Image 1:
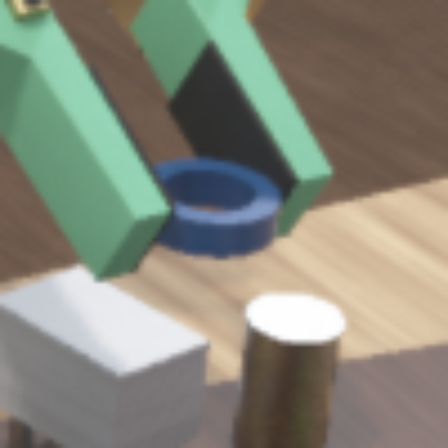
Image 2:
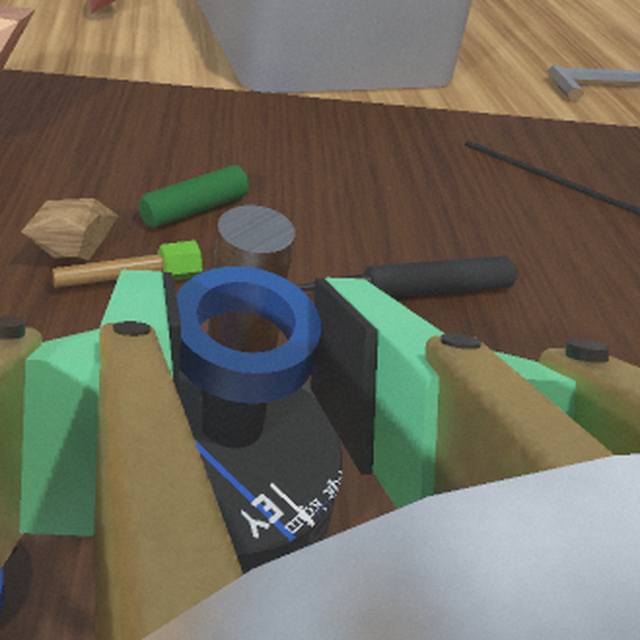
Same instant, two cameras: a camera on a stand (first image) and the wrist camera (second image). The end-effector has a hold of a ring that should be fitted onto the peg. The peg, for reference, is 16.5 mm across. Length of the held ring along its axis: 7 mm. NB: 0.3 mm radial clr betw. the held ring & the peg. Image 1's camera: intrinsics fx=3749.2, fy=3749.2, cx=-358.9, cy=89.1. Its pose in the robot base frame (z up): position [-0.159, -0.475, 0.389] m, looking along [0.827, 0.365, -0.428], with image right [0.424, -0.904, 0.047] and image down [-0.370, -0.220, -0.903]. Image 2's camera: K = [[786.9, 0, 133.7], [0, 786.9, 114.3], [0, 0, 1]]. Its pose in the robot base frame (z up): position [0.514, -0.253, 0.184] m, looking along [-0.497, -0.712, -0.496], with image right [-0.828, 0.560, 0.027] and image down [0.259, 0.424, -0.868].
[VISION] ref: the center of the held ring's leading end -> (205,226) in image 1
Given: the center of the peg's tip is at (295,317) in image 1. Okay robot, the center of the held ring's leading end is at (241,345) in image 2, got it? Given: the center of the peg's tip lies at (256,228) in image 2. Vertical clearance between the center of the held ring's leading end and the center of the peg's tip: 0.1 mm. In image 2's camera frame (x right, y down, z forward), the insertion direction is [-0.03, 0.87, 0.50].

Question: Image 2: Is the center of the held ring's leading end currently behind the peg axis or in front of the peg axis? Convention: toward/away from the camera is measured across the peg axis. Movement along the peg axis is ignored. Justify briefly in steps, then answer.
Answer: Image 2: leading end at (241,345), peg at (256,228)
Image 1: leading end at (205,226), peg at (295,317)
Let g be the gap along the axis, d the offset away from image 2's camera, and s the offset to the right in image 2
s ≈ 0.2 mm
In image 2 it looks -21.0 mm out along the axis: 0.8 g + 0.6 d = -21.0
In image 1 it looks 14.0 mm out along the axis: 0.88 g - 0.4 d - 0.24 s = 14.0
Solving: g = 0.0 mm, d = -35.0 mm
So: In front

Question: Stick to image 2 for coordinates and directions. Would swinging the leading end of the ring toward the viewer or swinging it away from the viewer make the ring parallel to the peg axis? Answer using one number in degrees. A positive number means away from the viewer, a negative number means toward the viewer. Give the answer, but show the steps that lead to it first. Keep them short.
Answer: If it were straight, the ring would be seen about 45° from end-on
It's seen about 45° from end-on
Its tail end leans 45 - 45 = 0°
So: 0
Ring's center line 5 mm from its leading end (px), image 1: (208,202)
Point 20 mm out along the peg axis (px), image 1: (309,215)
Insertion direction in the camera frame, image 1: [-0.05, 0.90, 0.43]
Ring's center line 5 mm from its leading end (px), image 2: (244,325)
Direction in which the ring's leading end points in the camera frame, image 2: [-0.03, 0.87, 0.50]
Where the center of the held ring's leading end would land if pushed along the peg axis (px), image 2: (241,346)
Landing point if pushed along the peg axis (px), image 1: (204,227)

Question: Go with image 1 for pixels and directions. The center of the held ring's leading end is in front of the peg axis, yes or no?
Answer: No

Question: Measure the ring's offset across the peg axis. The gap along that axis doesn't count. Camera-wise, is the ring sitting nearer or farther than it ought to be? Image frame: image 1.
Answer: farther
